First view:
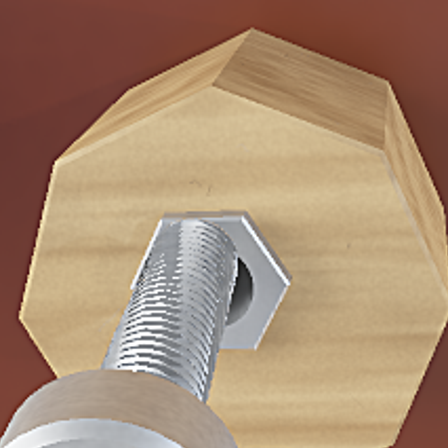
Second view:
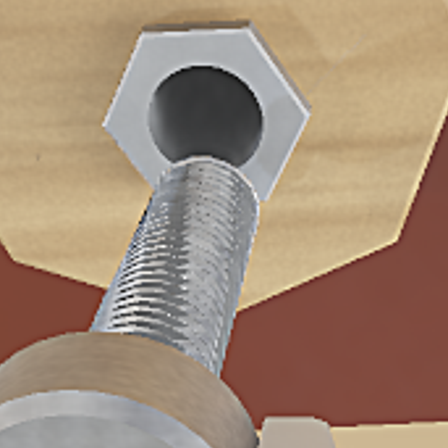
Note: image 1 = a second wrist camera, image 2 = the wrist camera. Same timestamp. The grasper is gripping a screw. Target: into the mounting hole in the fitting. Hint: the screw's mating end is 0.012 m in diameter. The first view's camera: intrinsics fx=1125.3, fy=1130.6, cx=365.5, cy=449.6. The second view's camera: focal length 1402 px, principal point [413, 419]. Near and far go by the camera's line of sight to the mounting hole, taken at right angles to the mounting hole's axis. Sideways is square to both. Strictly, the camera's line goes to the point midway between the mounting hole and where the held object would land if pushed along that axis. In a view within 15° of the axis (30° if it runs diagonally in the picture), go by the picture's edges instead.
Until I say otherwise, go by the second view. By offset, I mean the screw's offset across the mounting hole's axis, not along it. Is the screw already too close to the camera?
No
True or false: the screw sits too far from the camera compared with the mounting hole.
True
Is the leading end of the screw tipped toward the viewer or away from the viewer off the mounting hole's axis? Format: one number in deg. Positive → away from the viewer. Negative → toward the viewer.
2
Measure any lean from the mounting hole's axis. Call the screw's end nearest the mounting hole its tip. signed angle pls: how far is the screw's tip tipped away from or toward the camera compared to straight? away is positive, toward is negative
+2°
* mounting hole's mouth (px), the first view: [209, 287]
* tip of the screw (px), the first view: [195, 258]
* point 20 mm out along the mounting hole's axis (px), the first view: [185, 343]
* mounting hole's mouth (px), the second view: [205, 121]
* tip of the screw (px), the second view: [206, 206]
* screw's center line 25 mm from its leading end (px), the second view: [172, 304]
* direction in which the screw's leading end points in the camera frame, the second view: [0.00, -0.50, 0.87]
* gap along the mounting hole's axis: 7.3 mm
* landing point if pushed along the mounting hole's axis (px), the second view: [213, 180]
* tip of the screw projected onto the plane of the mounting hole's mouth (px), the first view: [204, 240]
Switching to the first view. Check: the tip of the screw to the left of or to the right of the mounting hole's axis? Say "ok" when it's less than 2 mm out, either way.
left
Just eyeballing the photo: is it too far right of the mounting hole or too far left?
It's too far left.
